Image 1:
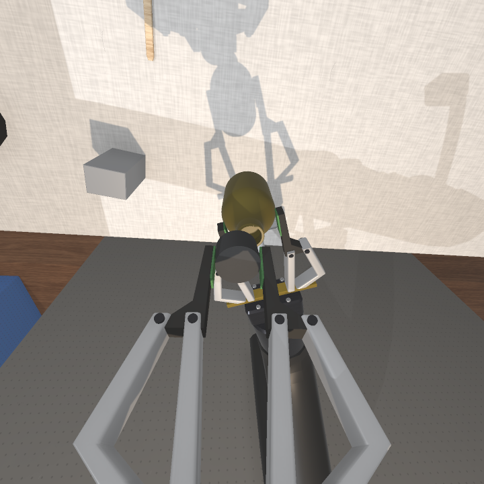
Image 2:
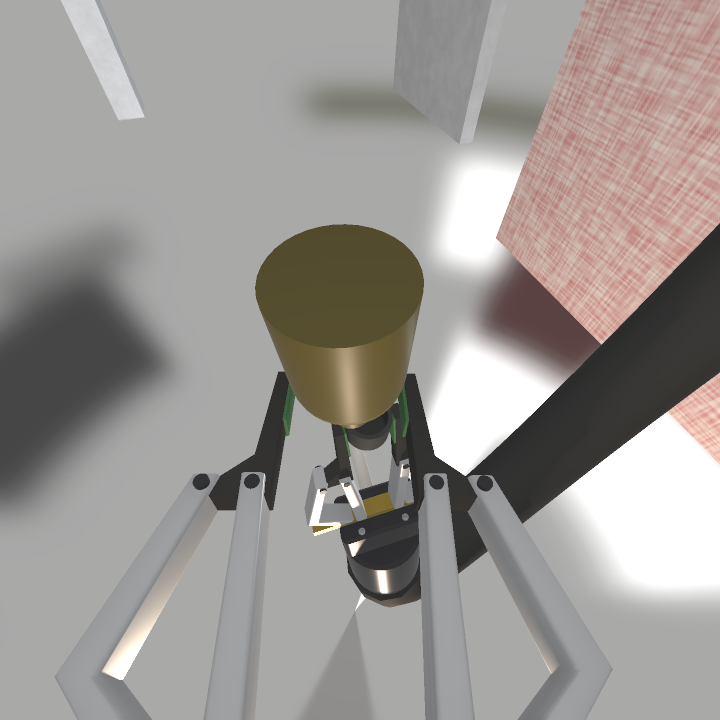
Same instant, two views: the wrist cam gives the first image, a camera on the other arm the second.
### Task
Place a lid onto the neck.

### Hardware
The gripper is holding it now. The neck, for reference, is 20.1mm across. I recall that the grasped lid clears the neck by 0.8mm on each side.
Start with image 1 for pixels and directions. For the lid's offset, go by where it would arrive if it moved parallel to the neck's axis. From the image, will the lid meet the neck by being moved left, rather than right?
No
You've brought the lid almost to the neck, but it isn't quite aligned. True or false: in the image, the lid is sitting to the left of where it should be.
True
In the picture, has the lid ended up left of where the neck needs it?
Yes
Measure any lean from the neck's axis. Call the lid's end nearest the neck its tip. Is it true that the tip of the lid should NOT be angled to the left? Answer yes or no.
yes
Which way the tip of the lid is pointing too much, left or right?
It points too much to the left.
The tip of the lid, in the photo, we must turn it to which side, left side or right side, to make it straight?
right
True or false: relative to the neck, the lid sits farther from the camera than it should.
False
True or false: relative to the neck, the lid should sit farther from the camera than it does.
True
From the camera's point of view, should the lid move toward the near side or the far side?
Toward the far side.
